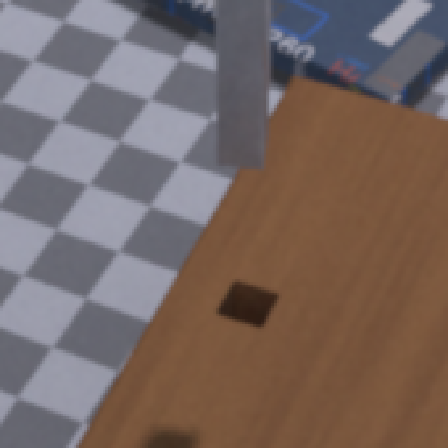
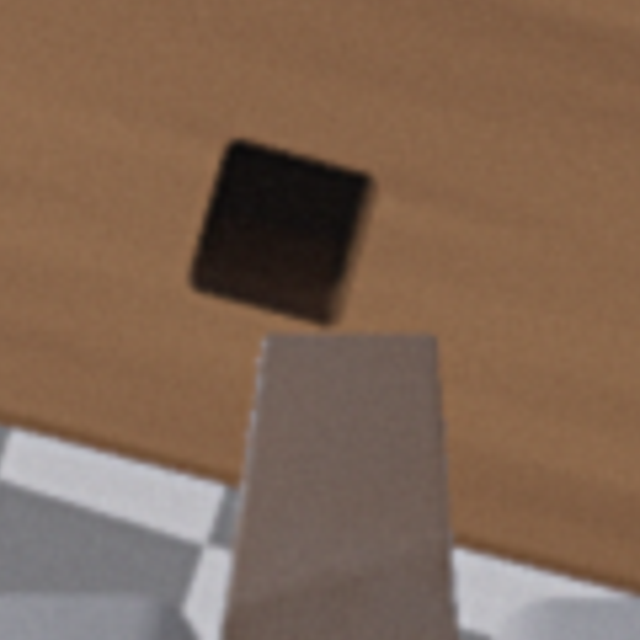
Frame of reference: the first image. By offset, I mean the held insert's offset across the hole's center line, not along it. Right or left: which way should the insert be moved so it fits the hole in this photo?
right

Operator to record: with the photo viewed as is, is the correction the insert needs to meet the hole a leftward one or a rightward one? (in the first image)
Rightward

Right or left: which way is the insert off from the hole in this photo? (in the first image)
It's off to the left.

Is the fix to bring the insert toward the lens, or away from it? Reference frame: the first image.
Away from the lens, 3.8 mm.

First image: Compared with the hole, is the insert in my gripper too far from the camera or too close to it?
It's too close to the camera.

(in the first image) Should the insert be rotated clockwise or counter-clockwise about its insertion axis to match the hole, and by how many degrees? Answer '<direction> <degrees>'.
clockwise 15

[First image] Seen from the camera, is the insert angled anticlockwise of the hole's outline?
Yes

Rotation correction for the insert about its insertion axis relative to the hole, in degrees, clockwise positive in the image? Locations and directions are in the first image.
+15
